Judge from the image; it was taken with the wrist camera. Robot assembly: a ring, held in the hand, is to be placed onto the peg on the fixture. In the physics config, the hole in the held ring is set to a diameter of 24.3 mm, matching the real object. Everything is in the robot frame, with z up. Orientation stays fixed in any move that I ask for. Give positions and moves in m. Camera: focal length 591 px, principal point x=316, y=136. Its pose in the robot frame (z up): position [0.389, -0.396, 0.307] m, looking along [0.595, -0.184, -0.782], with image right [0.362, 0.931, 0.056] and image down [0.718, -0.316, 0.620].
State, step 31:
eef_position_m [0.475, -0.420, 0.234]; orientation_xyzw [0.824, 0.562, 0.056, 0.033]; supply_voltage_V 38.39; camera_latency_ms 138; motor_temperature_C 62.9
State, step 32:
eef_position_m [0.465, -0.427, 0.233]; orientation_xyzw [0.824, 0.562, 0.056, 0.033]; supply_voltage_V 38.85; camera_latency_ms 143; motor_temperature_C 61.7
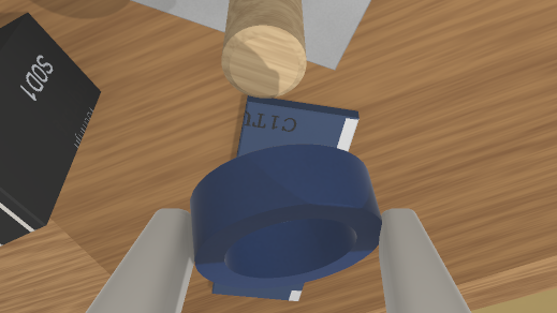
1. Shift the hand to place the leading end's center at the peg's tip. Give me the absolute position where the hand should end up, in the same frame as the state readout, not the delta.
[0.458, -0.428, 0.196]
